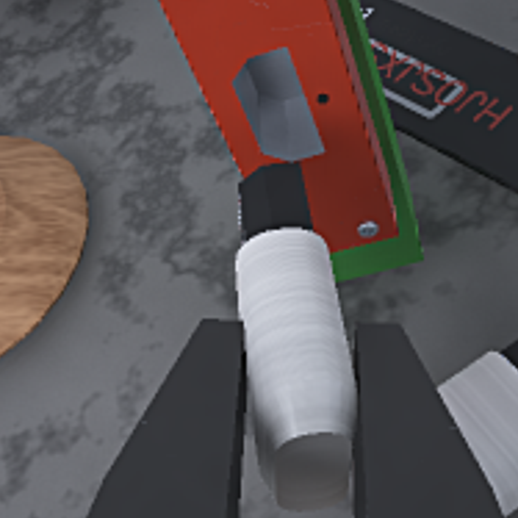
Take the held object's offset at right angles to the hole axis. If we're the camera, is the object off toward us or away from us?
away from us
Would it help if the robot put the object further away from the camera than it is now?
No
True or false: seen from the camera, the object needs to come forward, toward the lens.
True
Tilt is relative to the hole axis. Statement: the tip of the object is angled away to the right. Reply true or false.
false
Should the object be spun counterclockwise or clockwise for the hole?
Counterclockwise
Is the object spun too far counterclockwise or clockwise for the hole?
Clockwise
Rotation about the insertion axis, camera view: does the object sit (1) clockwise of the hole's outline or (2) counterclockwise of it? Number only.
1
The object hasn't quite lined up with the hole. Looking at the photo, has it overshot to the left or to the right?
It has overshot to the left.
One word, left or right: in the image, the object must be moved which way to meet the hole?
right
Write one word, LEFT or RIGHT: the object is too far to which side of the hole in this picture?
LEFT
